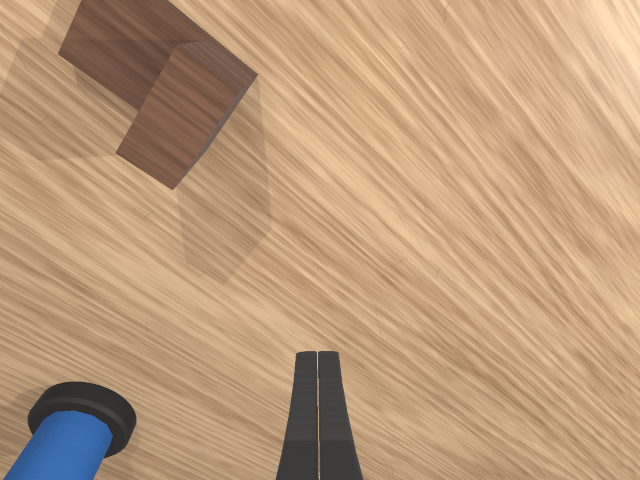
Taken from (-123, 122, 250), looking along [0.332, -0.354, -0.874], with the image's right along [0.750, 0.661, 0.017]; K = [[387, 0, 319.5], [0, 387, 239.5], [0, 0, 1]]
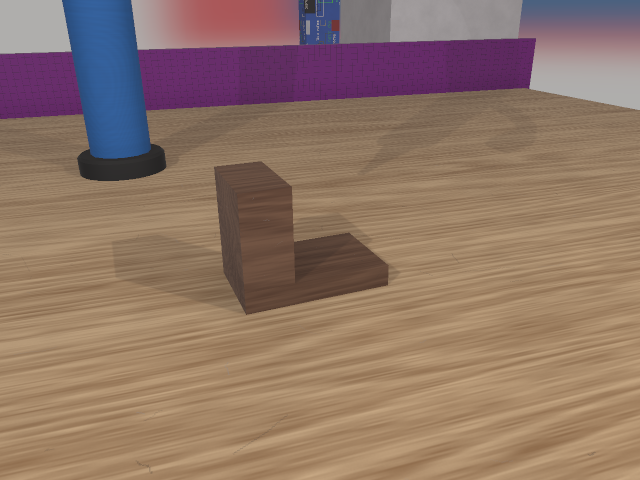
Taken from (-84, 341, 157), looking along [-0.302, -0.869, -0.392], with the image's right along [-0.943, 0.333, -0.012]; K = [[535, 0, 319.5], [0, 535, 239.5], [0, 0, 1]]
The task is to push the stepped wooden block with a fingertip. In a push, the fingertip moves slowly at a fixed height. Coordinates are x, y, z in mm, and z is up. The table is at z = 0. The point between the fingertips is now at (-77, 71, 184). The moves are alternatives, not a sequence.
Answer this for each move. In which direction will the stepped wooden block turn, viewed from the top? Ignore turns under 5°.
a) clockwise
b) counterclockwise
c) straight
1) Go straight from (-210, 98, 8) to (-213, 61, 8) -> b
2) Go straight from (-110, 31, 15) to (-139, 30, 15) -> a
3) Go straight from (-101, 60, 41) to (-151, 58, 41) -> b
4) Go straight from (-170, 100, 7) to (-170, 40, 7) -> b
